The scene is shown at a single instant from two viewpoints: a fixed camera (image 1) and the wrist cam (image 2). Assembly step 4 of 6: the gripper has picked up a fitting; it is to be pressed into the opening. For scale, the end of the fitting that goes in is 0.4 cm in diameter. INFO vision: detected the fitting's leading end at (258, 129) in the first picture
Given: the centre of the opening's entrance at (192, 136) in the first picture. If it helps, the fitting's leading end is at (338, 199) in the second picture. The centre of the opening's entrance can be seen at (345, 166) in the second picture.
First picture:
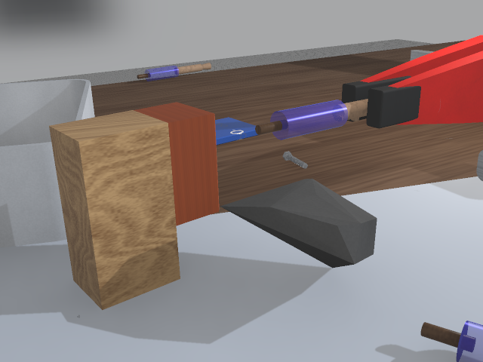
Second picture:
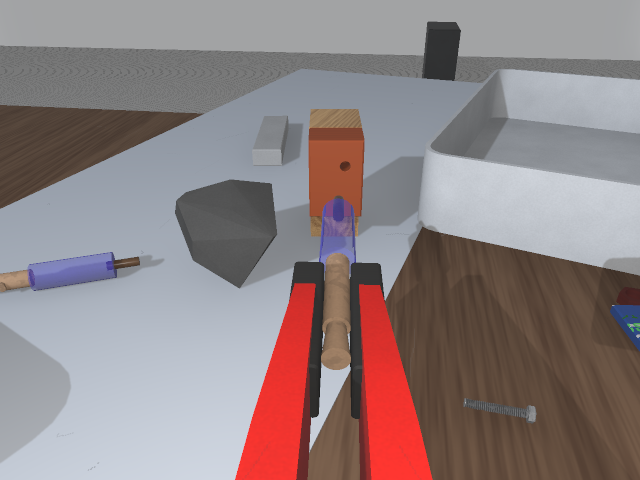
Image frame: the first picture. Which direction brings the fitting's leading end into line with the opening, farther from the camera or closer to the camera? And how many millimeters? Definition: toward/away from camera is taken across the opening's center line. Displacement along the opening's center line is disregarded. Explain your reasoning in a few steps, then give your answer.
The first picture: tip at (258, 129), opening at (192, 136)
The second picture: tip at (338, 199), opening at (345, 166)
Let g be the gap along the axis, d the offset away from the first picture's camera, and s the offset downward in the first picture
s ≈ 3.6 mm
In the first picture it looks 25.7 mm out along the axis: 0.86 g - 0.51 d + 0.01 s = 25.7
In the second picture it looks -3.8 mm across the axis (right is positive): 0.9 d - 0.44 s = -3.8
Solving: g = 28.4 mm, d = -2.5 mm
Final answer: 2.5 mm farther
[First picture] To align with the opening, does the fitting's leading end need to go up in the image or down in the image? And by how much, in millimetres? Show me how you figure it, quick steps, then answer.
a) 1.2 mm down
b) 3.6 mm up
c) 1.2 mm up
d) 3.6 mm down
Tip at (258, 129), opening at (192, 136)
Gap along the axis ≈ 28.4 mm
Pushed straight in, it lands at (198, 144)
Its miss has a component of 9.8 px down in the image
Scale that way ≈ 2.75 px/mm
Offset = 9.8 / 2.75 = 3.6 mm
Final answer: b
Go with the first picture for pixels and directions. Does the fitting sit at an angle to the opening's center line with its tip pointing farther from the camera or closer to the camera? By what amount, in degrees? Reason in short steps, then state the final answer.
Tip at (258, 129)
50 mm back along its center line: (347, 111)
If it were straight, that would be at (344, 108)
The difference has a component of 2.0 px closer to the camera
At about 1.68 px/mm, that's 2.0 / 1.68 = 1.2 mm
Its rear end leans asin(1.2 / 50) = 1° that way, so its tip points farther from the camera
Final answer: 1° farther
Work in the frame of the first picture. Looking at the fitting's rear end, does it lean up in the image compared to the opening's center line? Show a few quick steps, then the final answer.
Tip at (258, 129)
50 mm back along its center line: (347, 111)
If it were straight, that would be at (344, 108)
The difference has a component of 3.2 px down in the image
At about 2.26 px/mm, that's 3.2 / 2.26 = 1.4 mm
Its rear end leans asin(1.4 / 50) = 2° that way, so its tip points up in the image
Final answer: No
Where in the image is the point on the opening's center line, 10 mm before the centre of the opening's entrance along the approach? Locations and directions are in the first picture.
(214, 130)
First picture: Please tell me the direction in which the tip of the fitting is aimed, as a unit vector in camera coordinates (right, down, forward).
[-0.81, 0.22, -0.55]
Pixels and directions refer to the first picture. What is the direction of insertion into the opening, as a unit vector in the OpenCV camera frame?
[-0.79, 0.24, -0.57]
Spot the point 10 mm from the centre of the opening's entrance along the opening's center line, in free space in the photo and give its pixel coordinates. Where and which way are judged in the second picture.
(346, 175)
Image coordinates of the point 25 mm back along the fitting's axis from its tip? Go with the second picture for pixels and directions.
(338, 232)
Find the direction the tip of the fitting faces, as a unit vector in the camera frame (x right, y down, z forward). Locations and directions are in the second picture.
[0.04, -0.52, 0.85]
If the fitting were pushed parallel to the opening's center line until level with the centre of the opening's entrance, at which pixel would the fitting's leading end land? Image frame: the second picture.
(337, 171)
